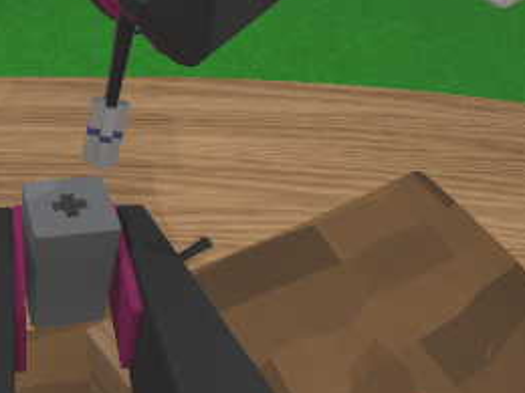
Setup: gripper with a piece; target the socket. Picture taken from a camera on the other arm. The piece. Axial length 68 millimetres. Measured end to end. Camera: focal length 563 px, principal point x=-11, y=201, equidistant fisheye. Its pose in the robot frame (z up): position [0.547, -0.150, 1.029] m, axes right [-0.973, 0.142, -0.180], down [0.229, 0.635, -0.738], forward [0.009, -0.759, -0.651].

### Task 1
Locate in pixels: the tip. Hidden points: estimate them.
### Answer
x=98, y=161
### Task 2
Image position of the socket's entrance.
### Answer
x=70, y=204
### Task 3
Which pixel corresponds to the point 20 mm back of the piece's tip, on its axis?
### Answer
x=120, y=48
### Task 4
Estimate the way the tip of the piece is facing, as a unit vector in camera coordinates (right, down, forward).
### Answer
[-0.06, 0.77, 0.63]
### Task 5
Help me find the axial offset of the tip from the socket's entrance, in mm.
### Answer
8.9 mm
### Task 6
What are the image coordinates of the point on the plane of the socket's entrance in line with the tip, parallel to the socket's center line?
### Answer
x=94, y=203
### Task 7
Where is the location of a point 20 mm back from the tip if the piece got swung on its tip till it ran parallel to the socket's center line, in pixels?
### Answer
x=109, y=48
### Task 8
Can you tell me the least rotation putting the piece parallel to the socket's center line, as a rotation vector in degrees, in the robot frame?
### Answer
[0, 5, 0]
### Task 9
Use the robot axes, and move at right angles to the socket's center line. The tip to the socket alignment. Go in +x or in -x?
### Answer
+x
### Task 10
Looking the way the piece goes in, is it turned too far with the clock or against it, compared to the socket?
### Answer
With it
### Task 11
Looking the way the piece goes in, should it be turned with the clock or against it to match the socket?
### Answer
Against it
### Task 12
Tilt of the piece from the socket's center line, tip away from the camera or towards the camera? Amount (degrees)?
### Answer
Towards, 2 degrees
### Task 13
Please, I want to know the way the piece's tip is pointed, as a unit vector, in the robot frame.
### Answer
[0.24, 0.00, -0.97]
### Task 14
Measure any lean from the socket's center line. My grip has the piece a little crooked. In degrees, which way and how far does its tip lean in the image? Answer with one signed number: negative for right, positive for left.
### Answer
5°
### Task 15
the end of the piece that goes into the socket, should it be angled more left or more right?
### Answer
right
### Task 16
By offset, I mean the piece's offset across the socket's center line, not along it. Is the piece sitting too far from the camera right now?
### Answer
Yes
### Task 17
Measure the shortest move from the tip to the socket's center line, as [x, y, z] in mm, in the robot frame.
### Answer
[4.1, -0.4, 0.6]
